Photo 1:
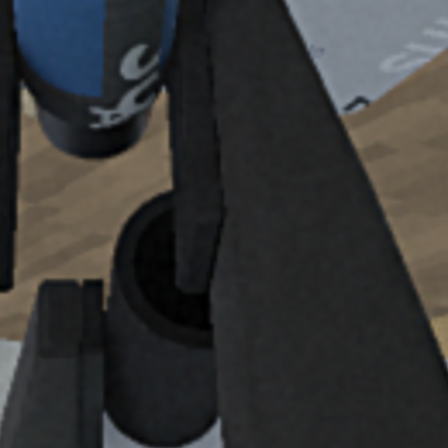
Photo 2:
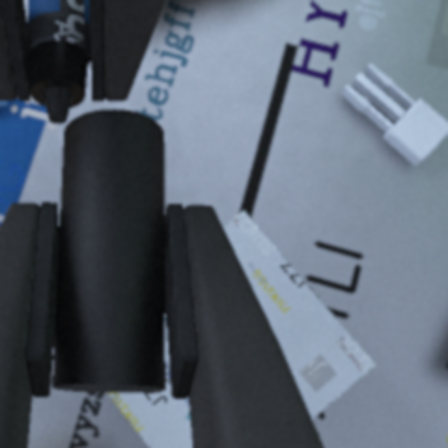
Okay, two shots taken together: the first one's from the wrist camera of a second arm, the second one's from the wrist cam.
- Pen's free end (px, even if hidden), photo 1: [93, 134]
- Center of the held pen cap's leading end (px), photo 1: [200, 264]
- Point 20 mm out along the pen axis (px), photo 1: [91, 218]
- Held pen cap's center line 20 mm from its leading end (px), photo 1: [179, 329]
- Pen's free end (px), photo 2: [57, 119]
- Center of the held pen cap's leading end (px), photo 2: [114, 134]
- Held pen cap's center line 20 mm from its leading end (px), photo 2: [111, 249]
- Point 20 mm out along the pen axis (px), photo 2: [55, 221]
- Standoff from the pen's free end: 8.2 mm
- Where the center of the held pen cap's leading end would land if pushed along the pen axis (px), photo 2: [113, 90]
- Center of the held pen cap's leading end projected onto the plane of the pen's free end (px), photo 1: [208, 231]
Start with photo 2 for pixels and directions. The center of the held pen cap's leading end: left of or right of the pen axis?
Right
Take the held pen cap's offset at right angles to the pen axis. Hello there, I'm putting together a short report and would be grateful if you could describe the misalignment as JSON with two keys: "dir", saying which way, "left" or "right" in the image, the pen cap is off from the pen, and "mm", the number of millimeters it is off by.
{"dir": "right", "mm": 9.9}
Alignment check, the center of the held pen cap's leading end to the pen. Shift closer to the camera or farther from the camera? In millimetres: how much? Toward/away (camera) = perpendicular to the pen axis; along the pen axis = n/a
10.1 mm farther
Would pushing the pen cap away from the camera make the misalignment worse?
No
